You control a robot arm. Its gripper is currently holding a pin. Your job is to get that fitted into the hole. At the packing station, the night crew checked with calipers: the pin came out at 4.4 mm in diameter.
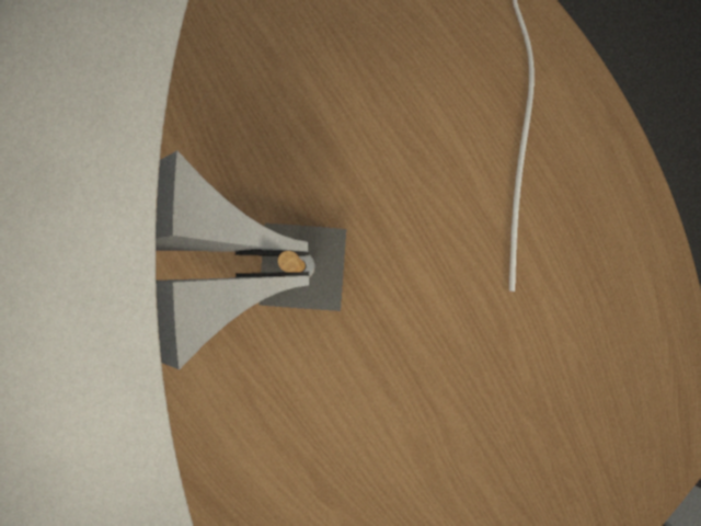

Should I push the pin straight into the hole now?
Yes. It's lined up and straight, so slide it straight in.

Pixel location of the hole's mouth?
[300, 266]

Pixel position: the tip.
[299, 265]

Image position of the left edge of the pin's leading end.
[293, 265]

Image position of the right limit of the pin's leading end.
[305, 265]

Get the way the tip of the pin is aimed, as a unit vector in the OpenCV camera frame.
[-0.11, 0.01, 0.99]

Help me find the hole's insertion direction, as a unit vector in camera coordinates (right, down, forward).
[-0.11, 0.01, 0.99]

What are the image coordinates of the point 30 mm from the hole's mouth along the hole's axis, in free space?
[296, 264]

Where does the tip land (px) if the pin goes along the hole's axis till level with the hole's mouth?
[300, 266]

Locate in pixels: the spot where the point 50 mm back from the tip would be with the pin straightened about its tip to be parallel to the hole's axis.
[289, 261]
